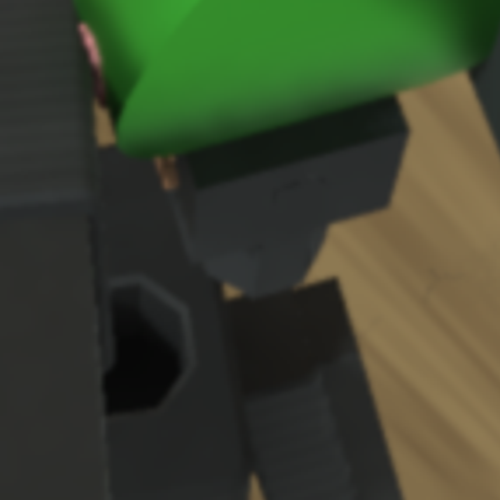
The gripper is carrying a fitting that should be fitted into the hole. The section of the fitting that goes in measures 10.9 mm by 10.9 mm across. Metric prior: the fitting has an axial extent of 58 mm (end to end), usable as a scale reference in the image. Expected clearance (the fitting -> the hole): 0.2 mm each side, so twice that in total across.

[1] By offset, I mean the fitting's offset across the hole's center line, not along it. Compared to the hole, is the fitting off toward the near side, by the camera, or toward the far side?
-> Toward the far side, 6.9 mm.
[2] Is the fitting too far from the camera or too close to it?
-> Too far from the camera, by 6.9 mm.
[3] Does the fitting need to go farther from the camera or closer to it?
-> Closer to the camera, by 6.9 mm.
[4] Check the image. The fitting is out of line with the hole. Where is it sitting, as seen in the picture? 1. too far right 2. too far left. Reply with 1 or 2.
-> 1
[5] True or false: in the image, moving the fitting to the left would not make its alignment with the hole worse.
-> True
